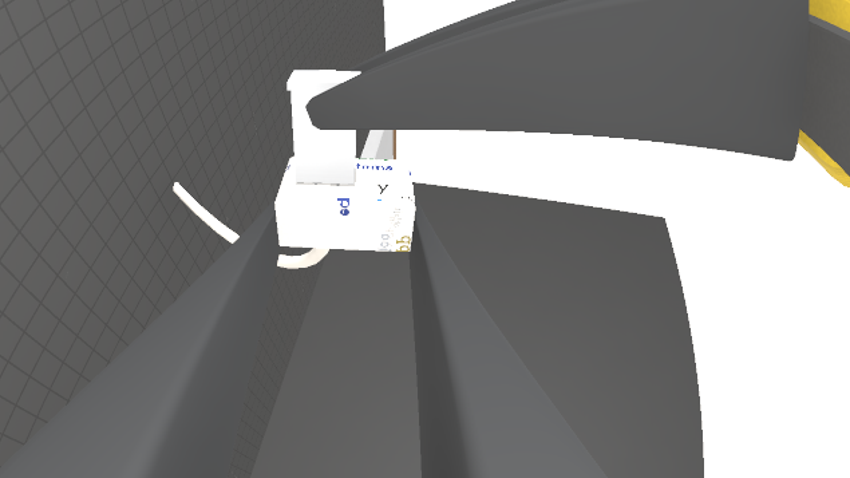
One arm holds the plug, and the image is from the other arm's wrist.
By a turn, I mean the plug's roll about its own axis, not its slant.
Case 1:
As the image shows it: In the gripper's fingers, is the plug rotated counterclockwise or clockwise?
Counterclockwise

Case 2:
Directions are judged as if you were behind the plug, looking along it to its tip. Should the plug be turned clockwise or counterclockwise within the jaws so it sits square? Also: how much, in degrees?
11° clockwise

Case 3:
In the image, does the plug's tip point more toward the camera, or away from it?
Away

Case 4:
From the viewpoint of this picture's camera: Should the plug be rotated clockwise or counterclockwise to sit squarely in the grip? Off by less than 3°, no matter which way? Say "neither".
Clockwise
